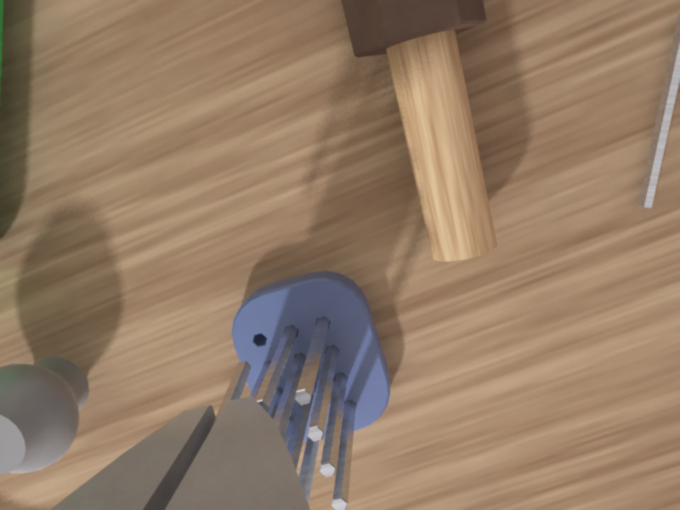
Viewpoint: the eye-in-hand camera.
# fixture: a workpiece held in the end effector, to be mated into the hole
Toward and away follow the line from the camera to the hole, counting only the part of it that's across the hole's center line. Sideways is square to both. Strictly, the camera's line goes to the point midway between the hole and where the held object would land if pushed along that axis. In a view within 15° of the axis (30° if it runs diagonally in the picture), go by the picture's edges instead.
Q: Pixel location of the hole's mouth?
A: (259, 340)

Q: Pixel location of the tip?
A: (244, 367)

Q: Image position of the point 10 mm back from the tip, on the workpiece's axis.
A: (236, 386)

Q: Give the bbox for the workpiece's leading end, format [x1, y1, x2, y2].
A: [237, 360, 251, 373]

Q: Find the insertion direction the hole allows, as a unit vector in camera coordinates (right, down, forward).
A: [0.07, -0.23, 0.97]

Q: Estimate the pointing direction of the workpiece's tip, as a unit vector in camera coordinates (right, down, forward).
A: [0.00, -0.22, 0.98]

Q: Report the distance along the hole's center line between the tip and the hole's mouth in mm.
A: 17.7 mm

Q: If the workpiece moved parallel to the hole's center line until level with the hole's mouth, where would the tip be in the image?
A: (259, 338)

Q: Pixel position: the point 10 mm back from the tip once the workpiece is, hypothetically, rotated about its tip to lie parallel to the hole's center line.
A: (233, 386)

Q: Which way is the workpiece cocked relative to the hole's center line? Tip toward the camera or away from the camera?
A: away

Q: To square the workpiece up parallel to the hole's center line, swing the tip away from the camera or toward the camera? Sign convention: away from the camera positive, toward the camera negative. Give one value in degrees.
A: -3

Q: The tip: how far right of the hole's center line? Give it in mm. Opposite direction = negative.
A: -0.3

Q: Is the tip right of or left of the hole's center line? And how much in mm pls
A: 0.3 mm left

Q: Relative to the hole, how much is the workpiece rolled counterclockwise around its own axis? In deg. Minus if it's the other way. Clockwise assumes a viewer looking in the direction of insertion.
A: -3
